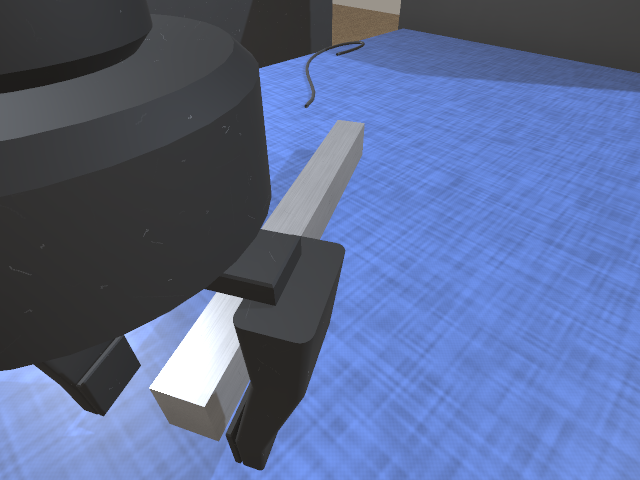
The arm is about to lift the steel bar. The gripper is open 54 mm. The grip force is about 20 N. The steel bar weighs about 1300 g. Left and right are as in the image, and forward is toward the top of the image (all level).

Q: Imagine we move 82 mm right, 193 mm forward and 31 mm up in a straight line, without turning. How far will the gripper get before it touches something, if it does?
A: All the way
